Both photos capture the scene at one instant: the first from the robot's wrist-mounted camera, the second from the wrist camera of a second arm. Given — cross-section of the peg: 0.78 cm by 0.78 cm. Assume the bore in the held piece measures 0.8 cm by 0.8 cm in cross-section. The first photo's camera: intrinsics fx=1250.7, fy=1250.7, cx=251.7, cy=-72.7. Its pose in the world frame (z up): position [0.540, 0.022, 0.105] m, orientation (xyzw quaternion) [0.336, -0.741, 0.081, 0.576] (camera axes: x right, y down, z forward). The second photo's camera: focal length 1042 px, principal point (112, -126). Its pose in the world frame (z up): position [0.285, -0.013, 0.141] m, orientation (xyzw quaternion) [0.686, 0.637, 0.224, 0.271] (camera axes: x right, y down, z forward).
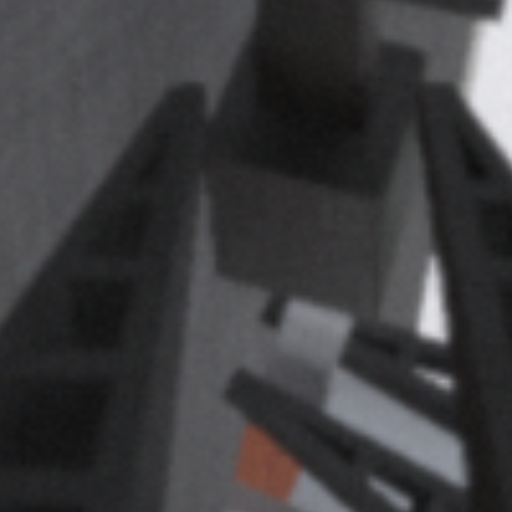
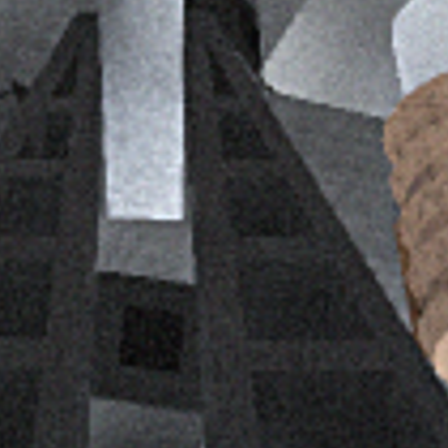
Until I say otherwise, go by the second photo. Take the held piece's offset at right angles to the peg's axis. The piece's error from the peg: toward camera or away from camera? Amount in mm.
Away from camera, 2.7 mm.

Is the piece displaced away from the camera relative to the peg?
Yes

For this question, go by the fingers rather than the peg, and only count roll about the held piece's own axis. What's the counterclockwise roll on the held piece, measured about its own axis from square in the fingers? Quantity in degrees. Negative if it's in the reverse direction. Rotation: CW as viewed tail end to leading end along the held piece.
-17.8

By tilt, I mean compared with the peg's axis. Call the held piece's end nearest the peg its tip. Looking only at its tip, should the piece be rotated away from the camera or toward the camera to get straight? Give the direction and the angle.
Away from the camera, 9.0°

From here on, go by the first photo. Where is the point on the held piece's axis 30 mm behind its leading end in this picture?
(316, 45)

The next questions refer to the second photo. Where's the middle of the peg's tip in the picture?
(146, 190)

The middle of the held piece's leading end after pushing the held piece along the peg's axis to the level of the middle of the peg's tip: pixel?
(148, 171)

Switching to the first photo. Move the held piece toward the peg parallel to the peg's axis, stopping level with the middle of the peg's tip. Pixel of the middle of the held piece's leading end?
(292, 322)

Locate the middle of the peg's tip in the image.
(313, 330)

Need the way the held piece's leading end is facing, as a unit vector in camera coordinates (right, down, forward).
[0.04, 0.69, 0.72]

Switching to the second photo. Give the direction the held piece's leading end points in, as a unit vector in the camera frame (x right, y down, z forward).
[0.06, -0.76, -0.65]

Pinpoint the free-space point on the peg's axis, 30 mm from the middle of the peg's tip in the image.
(150, 355)

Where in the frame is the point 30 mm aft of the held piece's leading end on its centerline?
(135, 435)

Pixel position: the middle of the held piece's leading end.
(152, 338)

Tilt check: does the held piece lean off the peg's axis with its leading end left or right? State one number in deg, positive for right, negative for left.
+5.3

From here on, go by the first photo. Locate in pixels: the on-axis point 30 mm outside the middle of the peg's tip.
(342, 239)

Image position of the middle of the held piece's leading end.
(317, 228)

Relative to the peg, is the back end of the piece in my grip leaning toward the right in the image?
No
